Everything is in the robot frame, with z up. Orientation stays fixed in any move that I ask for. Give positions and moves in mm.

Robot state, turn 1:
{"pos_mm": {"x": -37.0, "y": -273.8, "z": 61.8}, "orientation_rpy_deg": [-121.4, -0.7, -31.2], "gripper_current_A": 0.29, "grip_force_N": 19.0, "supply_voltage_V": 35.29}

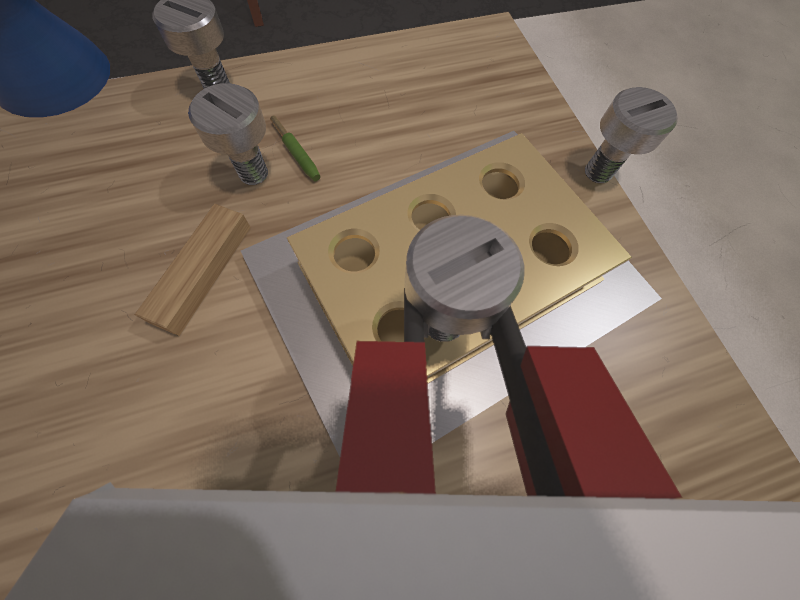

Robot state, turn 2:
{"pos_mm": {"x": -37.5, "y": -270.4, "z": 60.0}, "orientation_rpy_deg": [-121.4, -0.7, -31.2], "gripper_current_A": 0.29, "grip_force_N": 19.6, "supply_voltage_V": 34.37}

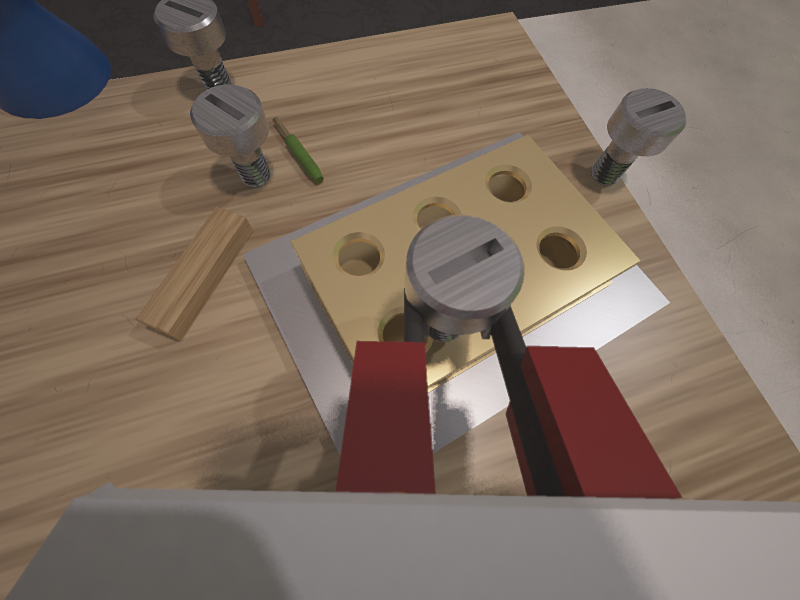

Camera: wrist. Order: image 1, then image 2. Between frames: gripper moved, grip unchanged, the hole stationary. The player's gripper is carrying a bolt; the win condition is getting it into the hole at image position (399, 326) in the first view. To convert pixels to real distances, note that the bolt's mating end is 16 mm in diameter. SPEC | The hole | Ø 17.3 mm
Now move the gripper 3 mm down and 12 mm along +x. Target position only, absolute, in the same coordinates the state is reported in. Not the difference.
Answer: {"x": -25.5, "y": -270.4, "z": 57.0}
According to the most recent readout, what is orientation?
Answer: [-121.4, -0.7, -31.2]
